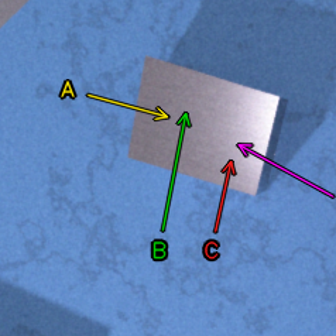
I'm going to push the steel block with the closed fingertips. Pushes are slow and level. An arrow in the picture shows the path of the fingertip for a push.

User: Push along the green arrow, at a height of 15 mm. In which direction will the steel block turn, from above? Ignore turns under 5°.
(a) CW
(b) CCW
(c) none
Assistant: a

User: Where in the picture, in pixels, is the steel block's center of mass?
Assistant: (210, 127)

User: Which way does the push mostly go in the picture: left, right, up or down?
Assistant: up

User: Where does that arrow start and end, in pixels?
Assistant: From (162, 230) to (185, 113)
